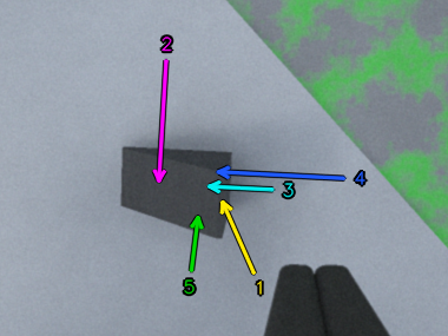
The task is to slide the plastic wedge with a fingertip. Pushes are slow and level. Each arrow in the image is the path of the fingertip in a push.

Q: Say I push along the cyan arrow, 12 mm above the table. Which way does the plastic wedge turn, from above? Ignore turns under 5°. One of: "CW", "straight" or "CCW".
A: straight
